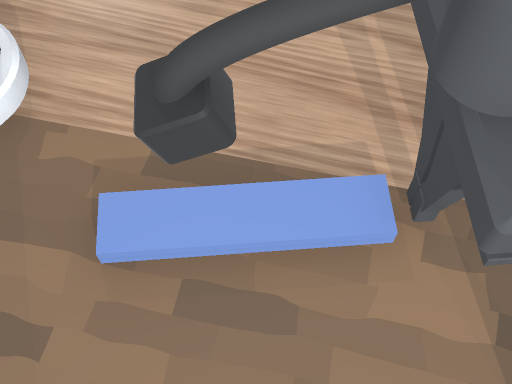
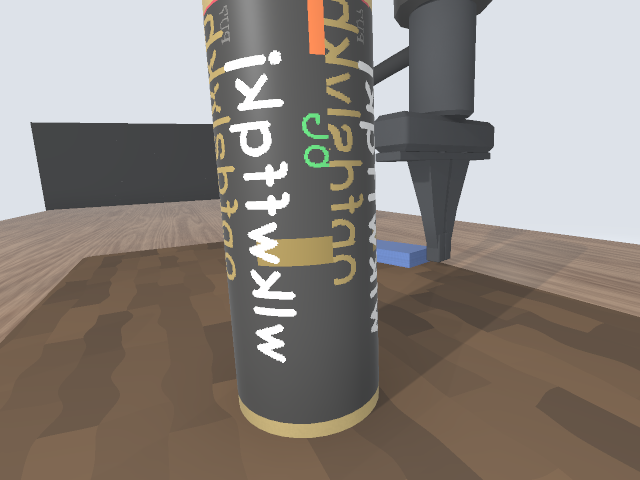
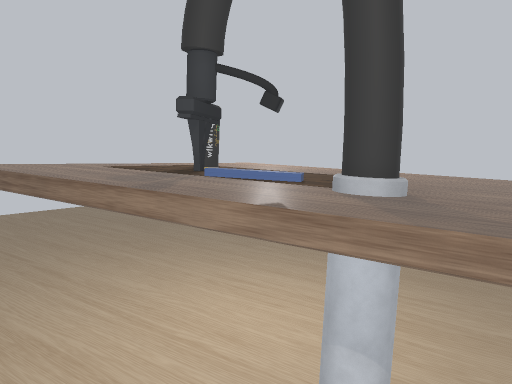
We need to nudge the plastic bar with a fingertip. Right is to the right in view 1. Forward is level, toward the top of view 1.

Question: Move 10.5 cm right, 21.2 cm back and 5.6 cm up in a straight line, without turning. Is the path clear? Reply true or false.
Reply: false
